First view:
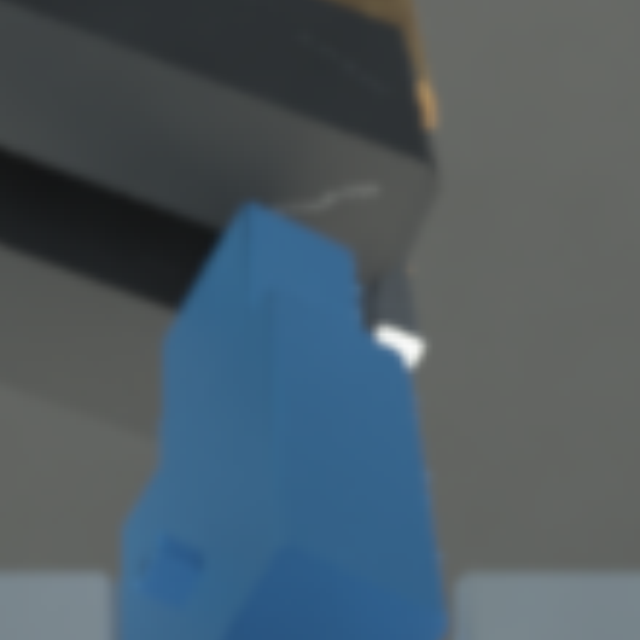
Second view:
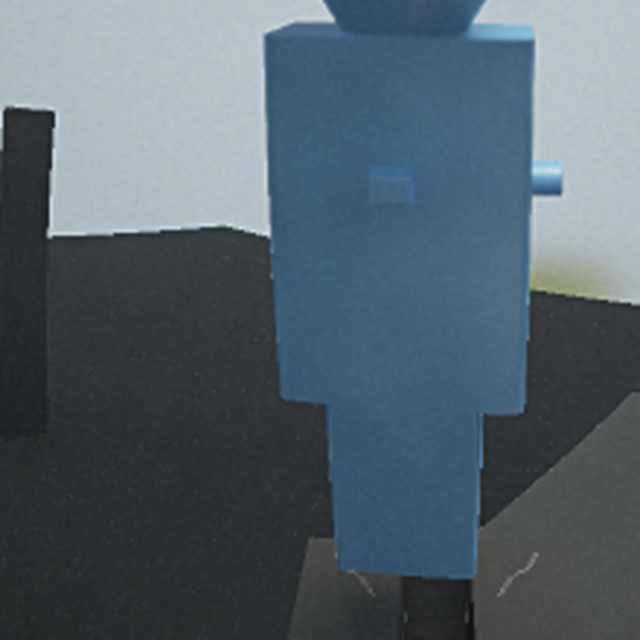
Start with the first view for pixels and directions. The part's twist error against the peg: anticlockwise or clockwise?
The twist error is clockwise.
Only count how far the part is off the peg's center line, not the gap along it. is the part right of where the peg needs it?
no
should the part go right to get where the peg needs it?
yes
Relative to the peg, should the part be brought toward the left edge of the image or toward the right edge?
It should be brought toward the right edge.
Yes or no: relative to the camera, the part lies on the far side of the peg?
No
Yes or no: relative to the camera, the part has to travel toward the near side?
No
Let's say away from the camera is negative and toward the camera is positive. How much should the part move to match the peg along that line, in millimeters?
-5.6 mm
